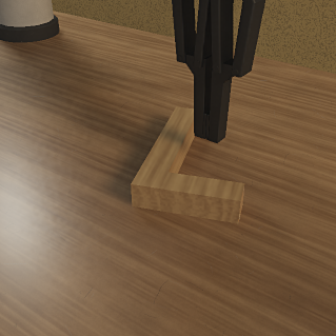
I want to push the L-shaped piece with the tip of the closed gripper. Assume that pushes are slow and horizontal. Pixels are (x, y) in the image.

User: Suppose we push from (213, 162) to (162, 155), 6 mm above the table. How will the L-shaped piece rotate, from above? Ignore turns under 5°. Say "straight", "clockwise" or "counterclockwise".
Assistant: counterclockwise
